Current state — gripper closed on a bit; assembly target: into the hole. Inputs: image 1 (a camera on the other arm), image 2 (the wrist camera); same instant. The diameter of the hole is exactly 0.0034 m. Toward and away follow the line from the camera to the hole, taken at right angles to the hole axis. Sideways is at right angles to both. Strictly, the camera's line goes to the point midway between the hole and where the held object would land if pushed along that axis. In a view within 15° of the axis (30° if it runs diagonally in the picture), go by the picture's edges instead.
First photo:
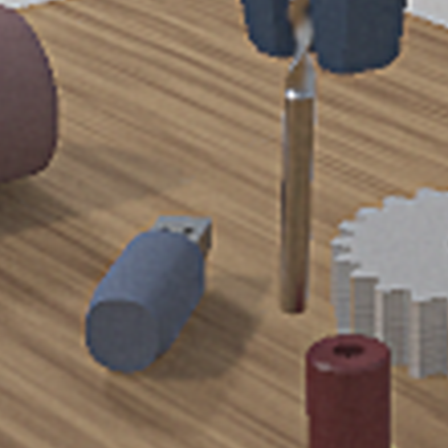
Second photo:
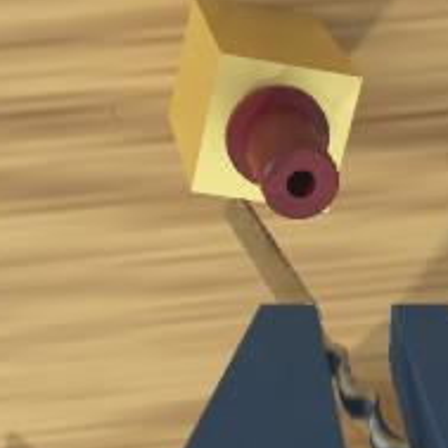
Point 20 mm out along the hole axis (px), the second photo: [338, 256]
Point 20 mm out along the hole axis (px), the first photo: [347, 170]

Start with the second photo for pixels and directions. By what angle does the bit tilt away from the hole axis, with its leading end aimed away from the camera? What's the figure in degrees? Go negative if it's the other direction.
-5

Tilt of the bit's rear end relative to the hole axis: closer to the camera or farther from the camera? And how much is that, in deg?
5 degrees farther
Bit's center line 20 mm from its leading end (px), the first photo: [298, 141]
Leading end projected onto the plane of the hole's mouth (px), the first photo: [293, 329]
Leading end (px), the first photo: [293, 309]
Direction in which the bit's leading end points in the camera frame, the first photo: [-0.06, 0.91, 0.42]
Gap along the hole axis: 2 mm

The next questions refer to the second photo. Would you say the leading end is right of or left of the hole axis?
Left

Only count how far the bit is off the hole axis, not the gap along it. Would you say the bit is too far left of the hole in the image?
Yes
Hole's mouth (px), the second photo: [301, 184]
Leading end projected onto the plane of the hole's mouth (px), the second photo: [233, 201]
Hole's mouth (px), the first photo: [348, 350]
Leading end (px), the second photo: [236, 209]
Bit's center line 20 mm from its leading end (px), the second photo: [289, 290]

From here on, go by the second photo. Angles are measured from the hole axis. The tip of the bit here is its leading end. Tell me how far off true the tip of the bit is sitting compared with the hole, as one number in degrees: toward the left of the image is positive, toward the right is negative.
6°
